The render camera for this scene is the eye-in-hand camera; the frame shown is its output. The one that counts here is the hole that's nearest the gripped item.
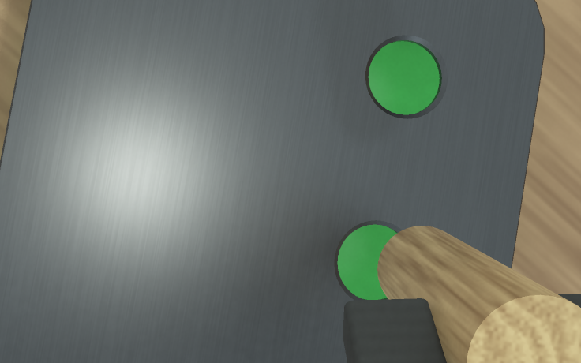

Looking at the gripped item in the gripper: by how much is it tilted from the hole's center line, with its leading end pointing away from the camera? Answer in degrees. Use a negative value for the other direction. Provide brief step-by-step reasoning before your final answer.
If it were straight, the gripped item would be seen about 20° from end-on
It's seen about 16° from end-on
Its back end leans 20 - 16 = 4° towards the camera, so its leading end points away from the camera
Answer: 4

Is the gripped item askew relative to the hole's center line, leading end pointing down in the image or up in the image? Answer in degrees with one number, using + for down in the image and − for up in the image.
-6

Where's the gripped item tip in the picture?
(422,270)

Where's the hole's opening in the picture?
(376,263)

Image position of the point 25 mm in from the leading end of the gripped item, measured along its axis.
(462,303)

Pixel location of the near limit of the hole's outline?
(340,250)

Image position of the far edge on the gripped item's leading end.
(464,285)

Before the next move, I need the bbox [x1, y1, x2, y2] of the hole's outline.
[338, 224, 413, 301]

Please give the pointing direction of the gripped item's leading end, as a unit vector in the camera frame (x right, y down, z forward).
[0.04, -0.02, 1.00]

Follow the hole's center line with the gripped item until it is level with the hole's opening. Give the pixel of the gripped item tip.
(377,254)
